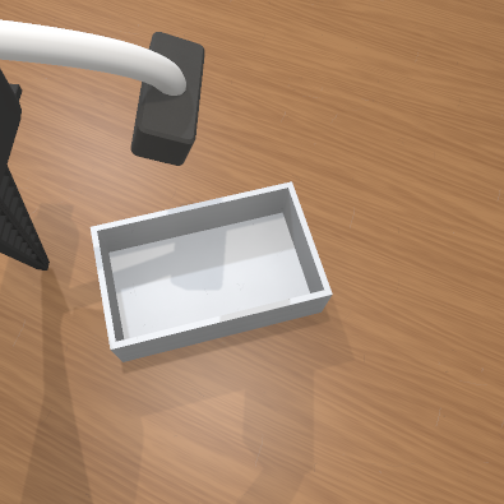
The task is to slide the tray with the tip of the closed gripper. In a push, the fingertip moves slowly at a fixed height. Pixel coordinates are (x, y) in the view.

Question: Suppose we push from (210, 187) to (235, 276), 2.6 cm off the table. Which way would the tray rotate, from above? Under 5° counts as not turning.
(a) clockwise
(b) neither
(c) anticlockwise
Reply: a
